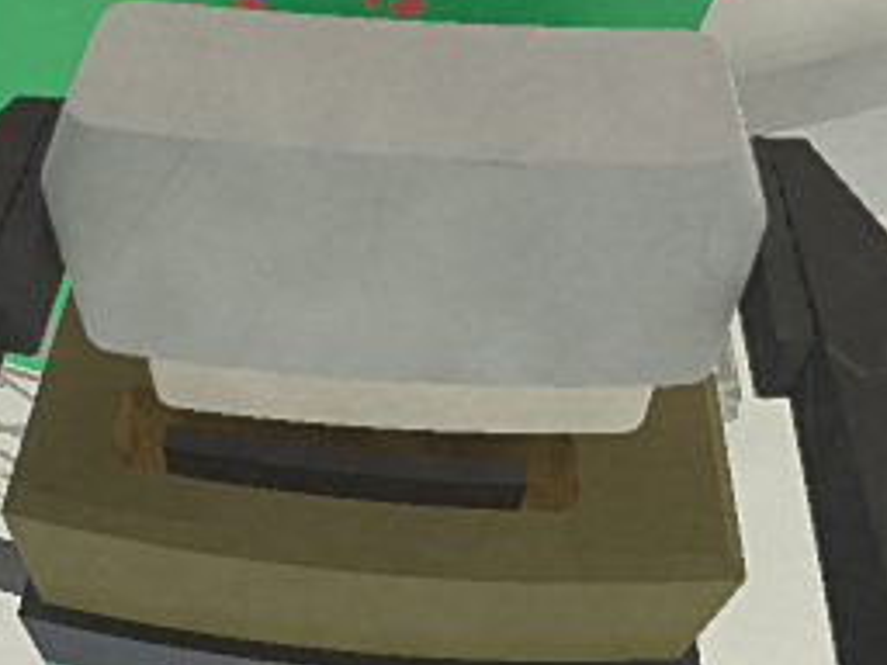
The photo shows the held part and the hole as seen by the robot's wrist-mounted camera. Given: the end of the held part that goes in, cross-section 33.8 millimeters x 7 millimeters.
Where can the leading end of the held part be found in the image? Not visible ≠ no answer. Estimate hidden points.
(400, 389)
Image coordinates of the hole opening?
(346, 455)
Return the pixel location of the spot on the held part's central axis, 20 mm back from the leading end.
(403, 215)
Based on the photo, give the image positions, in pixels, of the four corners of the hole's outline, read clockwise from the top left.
(126, 381), (576, 429), (581, 512), (106, 462)
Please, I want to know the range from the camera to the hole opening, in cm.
9.1 cm
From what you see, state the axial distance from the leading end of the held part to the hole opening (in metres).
0.008
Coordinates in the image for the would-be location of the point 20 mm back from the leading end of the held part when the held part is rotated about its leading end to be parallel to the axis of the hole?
(427, 217)
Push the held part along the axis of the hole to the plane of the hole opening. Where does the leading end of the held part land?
(392, 437)
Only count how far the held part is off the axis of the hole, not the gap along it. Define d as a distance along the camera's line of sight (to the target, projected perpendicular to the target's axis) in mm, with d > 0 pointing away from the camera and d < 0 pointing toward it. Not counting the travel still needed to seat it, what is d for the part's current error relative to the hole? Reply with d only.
2
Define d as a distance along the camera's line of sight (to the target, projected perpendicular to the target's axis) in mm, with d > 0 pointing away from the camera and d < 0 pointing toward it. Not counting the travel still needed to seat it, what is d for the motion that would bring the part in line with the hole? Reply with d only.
-2
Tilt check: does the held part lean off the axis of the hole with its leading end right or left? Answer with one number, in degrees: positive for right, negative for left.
+4.0
